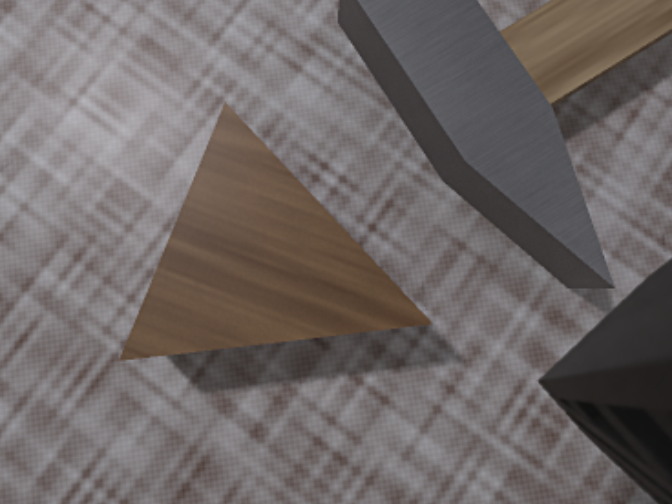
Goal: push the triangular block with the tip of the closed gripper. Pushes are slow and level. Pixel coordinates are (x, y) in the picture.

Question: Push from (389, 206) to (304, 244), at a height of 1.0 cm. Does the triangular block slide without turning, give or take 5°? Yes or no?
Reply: Yes

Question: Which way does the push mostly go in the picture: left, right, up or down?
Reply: left
